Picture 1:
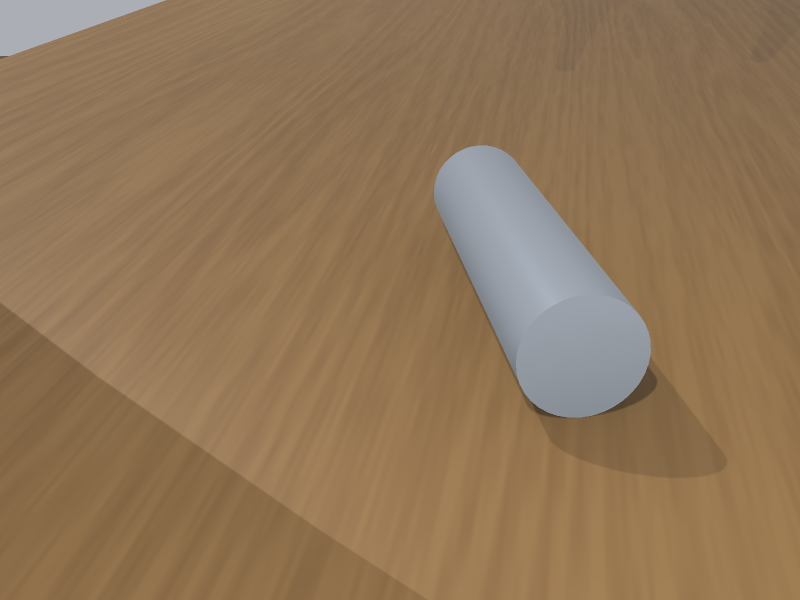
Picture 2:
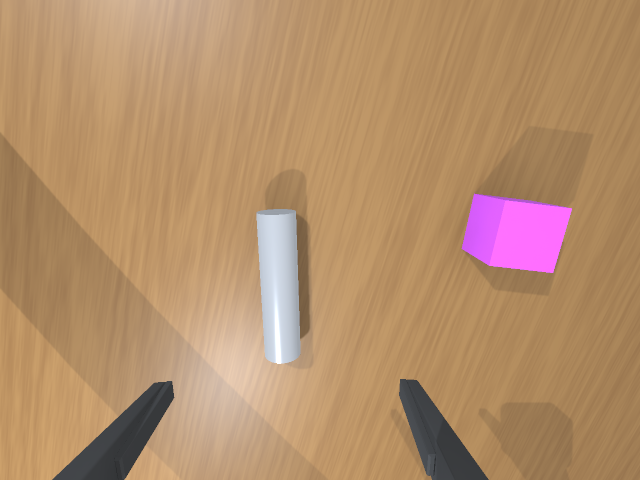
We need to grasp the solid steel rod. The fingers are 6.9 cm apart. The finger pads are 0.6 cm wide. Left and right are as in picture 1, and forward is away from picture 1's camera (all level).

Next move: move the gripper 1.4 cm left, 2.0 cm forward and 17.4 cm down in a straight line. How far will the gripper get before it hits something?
All the way
